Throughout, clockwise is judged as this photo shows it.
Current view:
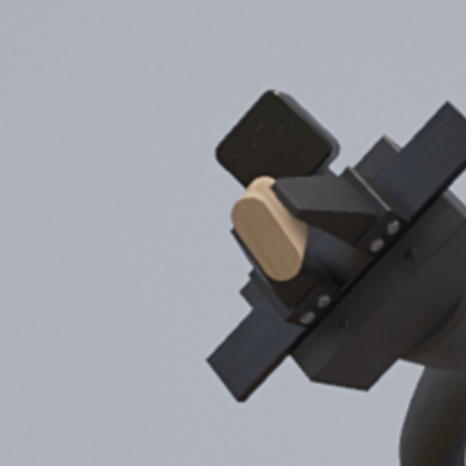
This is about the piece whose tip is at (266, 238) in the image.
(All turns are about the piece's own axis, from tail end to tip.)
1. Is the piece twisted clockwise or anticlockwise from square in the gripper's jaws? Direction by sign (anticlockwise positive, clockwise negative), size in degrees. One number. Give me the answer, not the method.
-14
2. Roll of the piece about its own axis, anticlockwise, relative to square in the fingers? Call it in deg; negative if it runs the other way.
-14
